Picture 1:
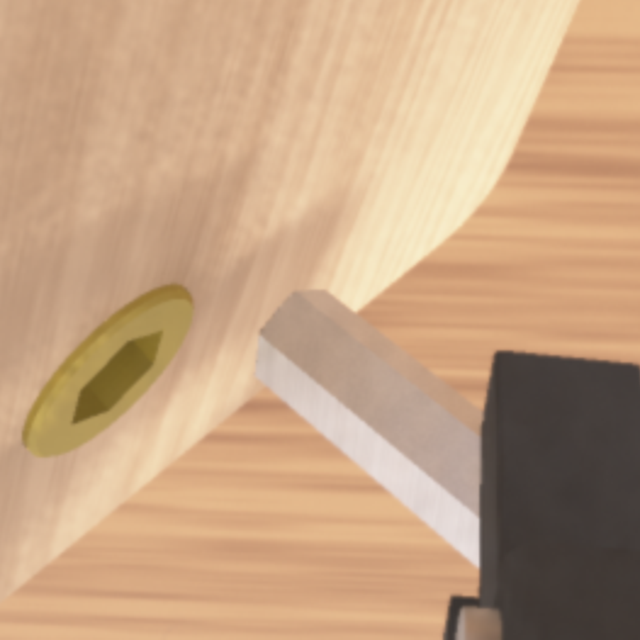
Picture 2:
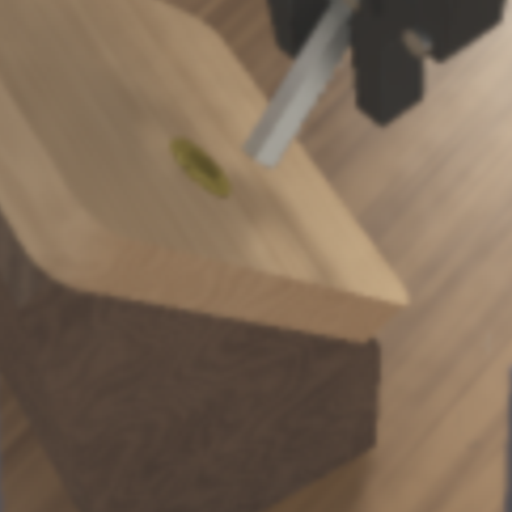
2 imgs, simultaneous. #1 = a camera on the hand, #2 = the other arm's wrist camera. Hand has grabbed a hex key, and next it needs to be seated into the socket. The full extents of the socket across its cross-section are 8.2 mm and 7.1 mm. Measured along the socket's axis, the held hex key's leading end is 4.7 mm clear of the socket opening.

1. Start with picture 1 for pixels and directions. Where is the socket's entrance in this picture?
[118, 376]
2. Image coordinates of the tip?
[286, 328]
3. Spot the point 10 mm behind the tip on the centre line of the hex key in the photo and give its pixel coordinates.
[381, 406]
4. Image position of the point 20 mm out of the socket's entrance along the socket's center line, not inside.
[311, 600]
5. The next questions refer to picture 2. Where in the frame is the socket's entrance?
[203, 164]
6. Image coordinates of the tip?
[257, 159]
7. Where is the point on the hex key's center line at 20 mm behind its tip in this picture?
[316, 65]
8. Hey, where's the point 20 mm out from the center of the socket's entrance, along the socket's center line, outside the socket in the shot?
[280, 85]
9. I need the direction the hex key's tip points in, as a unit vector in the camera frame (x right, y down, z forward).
[-0.52, 0.83, 0.21]
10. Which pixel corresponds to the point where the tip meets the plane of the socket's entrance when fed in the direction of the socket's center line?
[240, 176]
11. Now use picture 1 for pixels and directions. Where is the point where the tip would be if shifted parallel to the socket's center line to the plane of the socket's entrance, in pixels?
[244, 284]
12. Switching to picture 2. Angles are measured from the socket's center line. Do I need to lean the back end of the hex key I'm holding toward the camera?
Yes.
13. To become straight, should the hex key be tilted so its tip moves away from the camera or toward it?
It should be tilted so its tip moves away from the camera.
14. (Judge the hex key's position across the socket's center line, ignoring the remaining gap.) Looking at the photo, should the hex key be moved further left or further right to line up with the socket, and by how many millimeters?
Further left, 6.3 mm
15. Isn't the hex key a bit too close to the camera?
No
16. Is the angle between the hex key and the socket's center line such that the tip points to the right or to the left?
Right
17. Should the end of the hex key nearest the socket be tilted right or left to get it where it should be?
left
